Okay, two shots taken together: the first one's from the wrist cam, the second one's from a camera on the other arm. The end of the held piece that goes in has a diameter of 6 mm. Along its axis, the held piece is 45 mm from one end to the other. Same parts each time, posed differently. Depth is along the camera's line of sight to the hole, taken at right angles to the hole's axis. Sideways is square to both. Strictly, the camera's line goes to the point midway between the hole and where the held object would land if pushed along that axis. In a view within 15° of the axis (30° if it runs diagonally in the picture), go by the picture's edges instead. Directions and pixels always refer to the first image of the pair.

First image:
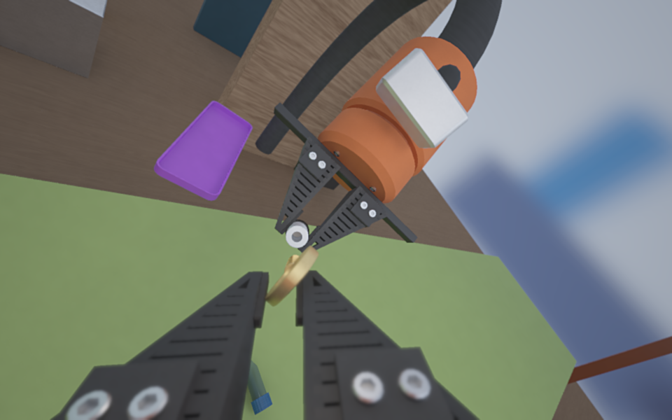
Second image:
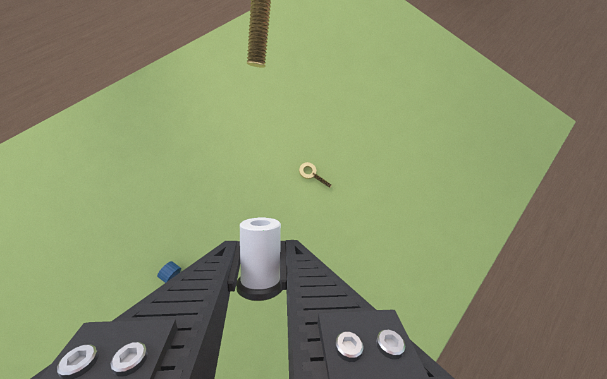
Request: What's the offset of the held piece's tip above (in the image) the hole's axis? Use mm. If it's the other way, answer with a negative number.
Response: -2
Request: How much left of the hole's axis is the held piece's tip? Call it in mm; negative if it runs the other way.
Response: 0

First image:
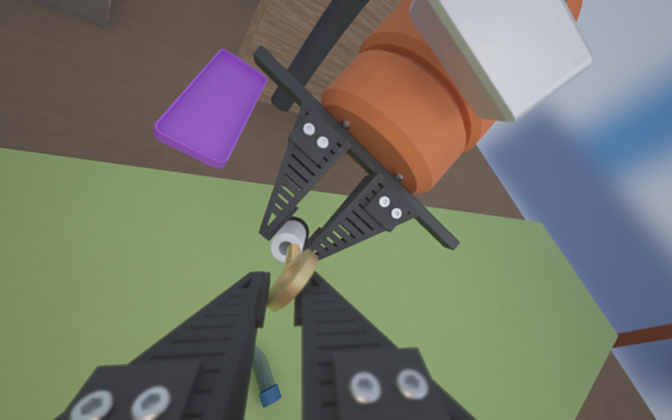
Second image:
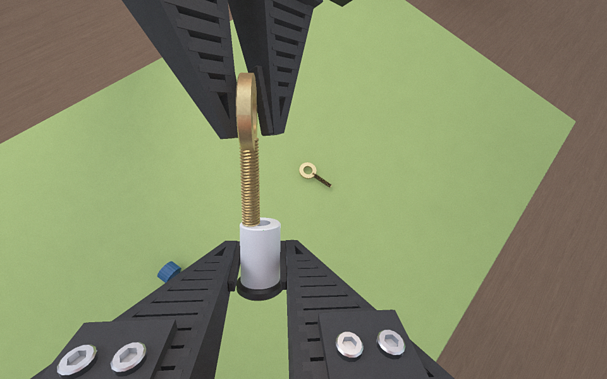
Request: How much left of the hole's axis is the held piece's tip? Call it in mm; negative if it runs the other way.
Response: -3

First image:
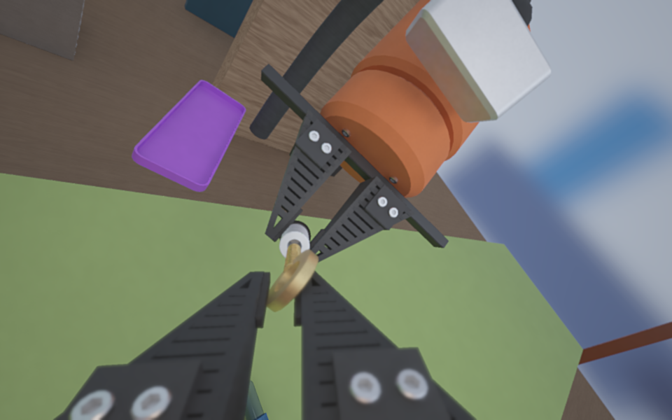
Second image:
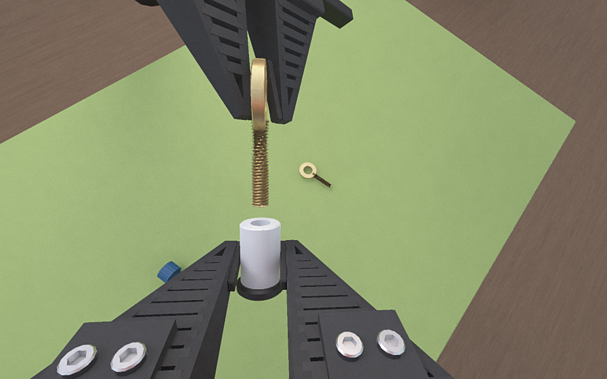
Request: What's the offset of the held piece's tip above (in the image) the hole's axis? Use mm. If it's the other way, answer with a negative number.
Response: 0
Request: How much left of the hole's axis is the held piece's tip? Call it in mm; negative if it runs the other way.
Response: 0

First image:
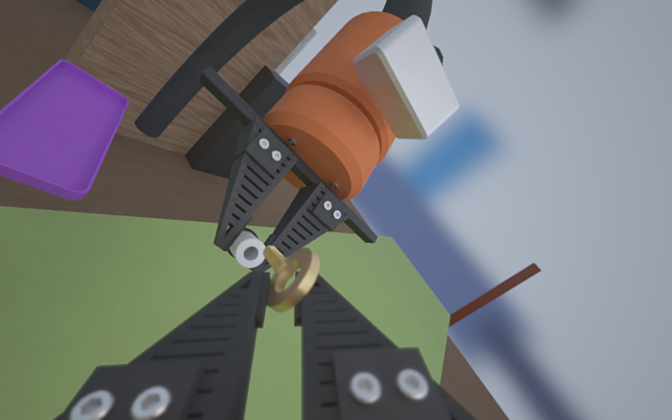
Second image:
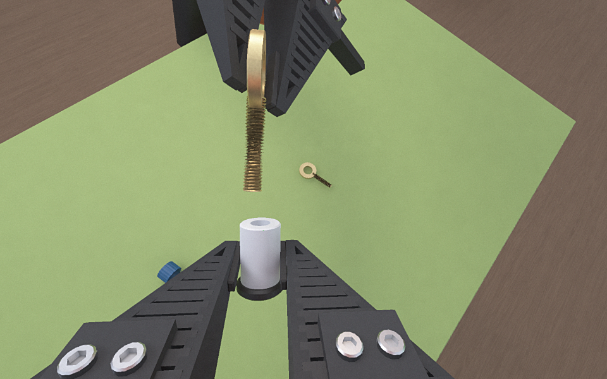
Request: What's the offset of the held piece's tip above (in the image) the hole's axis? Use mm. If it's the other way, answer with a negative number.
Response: 3
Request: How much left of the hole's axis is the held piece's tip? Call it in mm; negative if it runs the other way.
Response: -5
